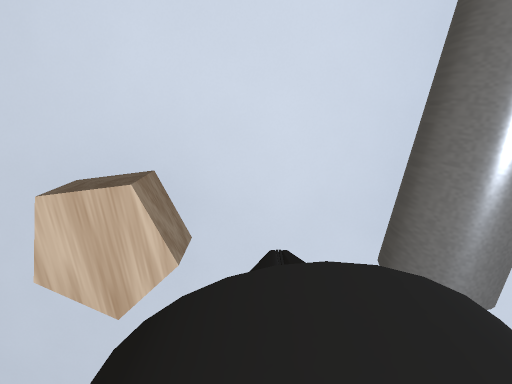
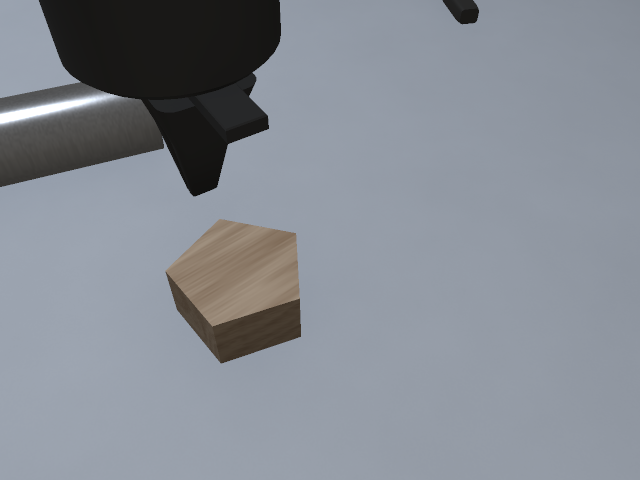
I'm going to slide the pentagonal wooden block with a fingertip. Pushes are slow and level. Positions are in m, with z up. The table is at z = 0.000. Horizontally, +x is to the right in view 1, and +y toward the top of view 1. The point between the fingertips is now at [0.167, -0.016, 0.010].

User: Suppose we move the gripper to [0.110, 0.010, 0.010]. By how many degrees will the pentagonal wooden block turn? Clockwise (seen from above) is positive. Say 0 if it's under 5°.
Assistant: -22

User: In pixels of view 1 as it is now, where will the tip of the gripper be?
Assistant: [129, 202]

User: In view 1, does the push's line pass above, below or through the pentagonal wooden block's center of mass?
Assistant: Above it

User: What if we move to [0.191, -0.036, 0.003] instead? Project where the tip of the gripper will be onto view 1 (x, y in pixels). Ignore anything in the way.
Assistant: [328, 297]

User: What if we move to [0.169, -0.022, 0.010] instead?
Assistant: [281, 277]

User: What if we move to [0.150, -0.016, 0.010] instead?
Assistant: [236, 263]

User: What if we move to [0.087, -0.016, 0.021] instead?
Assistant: [62, 278]
